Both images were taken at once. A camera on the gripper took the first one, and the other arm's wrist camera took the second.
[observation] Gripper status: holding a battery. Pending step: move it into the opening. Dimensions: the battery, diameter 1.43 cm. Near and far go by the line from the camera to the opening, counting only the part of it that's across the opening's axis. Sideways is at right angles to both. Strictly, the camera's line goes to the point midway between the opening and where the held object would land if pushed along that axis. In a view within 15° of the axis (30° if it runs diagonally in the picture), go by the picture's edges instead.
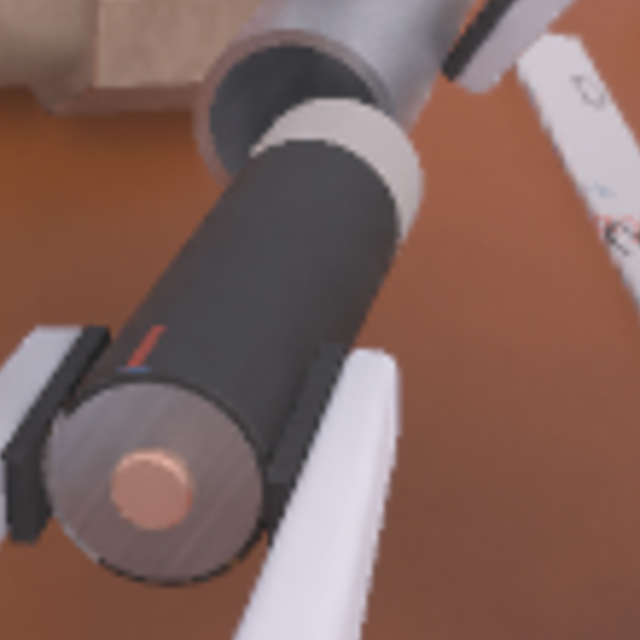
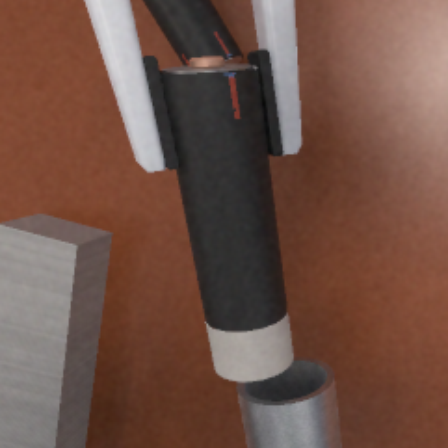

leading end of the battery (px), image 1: (339, 177)
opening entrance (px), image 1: (295, 128)
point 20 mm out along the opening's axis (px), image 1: (232, 227)
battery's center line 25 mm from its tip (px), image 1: (263, 303)
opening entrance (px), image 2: (285, 379)
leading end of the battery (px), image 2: (254, 362)
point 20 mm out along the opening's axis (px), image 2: (271, 278)
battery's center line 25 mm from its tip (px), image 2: (234, 232)
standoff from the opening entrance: 3.7 mm
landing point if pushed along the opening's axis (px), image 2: (257, 380)
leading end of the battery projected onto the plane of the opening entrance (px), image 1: (349, 160)
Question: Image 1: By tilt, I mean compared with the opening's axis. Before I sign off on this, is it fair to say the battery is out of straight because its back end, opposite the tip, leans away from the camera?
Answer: No
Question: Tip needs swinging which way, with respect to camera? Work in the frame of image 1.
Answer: Toward the camera.
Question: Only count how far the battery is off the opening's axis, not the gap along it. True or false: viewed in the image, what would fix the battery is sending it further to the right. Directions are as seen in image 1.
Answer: False
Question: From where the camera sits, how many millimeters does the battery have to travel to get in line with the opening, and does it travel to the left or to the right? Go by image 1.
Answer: 5.3 mm, to the left
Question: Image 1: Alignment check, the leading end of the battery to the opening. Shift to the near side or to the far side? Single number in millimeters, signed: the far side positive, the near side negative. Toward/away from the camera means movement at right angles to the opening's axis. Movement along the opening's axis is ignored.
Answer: 0.0
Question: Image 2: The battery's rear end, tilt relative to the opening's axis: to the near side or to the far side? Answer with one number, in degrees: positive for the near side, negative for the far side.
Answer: 2
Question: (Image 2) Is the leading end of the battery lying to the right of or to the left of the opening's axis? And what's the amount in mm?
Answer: 5.1 mm left
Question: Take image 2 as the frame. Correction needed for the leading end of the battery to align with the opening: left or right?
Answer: right
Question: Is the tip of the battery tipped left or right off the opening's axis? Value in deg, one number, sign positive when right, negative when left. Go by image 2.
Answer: 0
